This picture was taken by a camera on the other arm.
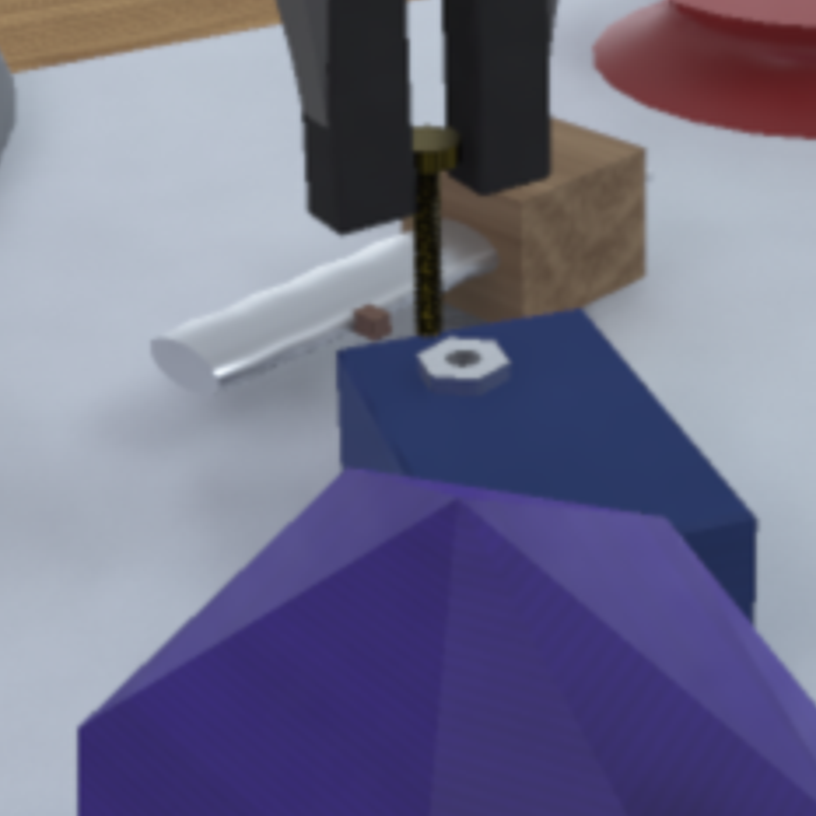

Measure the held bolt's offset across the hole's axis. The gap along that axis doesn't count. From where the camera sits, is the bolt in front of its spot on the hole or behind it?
in front
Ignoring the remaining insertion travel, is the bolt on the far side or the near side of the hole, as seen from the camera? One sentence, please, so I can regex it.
It is on the near side.
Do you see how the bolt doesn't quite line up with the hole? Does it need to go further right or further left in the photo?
It needs to go further right.
